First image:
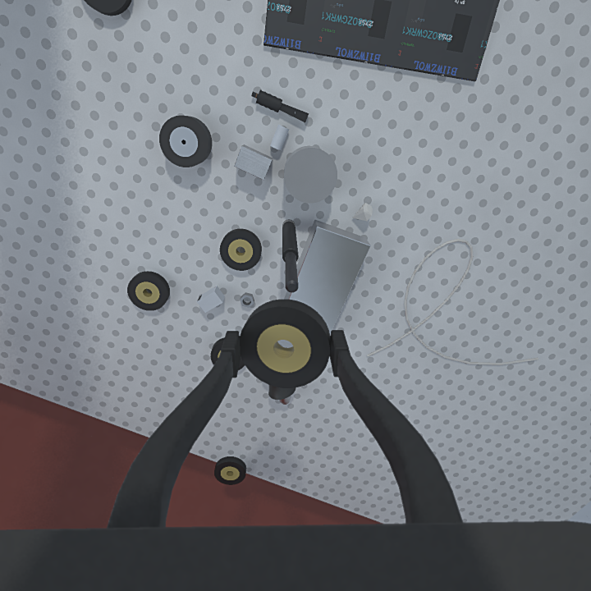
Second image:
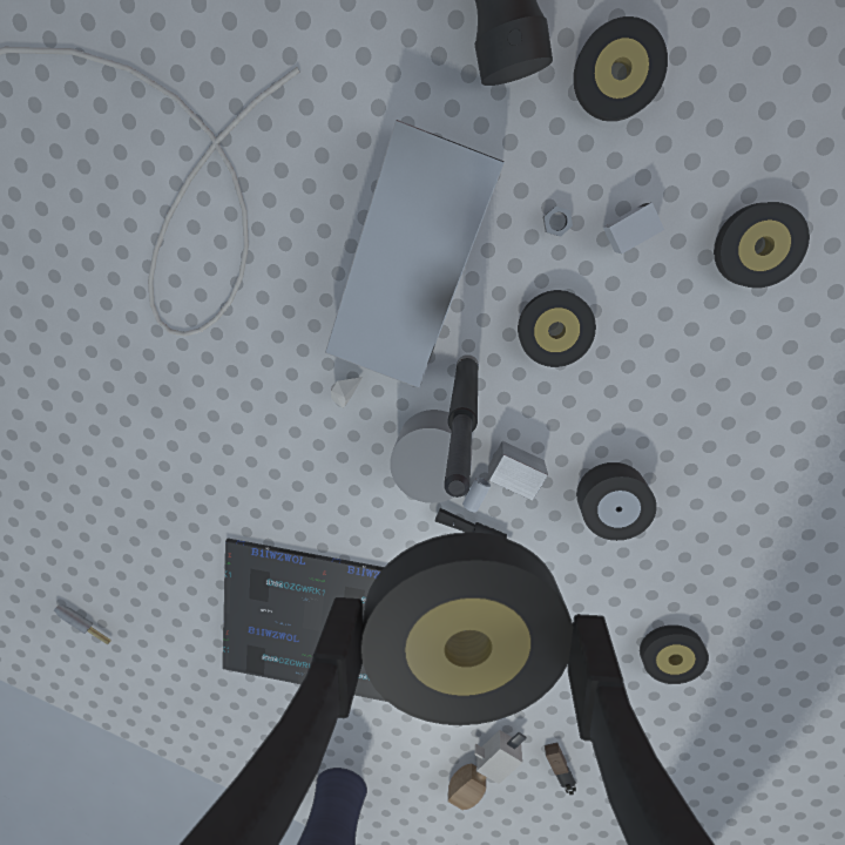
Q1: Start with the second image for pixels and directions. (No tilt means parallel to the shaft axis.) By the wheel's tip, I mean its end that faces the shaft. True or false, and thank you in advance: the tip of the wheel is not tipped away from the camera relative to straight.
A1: True

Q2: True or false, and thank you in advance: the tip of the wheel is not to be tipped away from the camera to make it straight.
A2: False

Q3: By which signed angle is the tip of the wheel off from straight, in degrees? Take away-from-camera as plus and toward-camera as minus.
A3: -2°

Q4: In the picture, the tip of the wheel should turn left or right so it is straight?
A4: right

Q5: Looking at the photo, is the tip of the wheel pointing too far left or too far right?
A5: It's pointing too far left.

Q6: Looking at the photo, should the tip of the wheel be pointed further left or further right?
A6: It should be pointed further right.

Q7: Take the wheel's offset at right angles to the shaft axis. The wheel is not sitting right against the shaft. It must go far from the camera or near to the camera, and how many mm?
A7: Far from the camera, by 1 mm.

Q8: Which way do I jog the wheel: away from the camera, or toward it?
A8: away

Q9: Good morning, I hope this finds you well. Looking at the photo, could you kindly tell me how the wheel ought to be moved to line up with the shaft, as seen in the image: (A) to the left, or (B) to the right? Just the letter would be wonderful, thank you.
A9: A
